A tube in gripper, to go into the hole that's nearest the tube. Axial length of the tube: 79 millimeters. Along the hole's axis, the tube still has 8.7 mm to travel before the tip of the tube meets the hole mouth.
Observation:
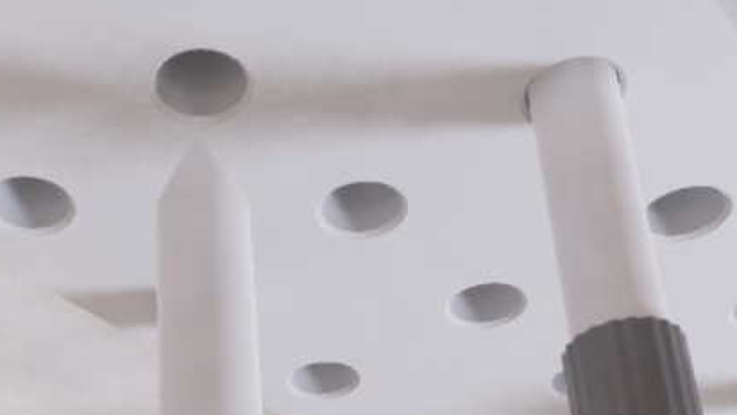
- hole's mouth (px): (201, 88)
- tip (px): (199, 146)
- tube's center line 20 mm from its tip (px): (206, 301)
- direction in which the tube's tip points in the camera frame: [-0.04, -0.88, 0.47]
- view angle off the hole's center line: 46 deg
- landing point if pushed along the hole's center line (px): (198, 83)
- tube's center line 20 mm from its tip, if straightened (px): (202, 306)
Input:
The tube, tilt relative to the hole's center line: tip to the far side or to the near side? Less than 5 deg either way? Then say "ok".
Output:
ok
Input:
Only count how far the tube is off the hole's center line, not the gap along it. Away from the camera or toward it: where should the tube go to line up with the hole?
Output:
Away from it
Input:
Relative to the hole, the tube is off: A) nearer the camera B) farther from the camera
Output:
A
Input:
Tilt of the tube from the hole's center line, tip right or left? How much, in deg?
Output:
1 deg left
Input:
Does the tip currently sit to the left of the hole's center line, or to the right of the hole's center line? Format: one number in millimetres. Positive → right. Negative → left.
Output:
-0.2
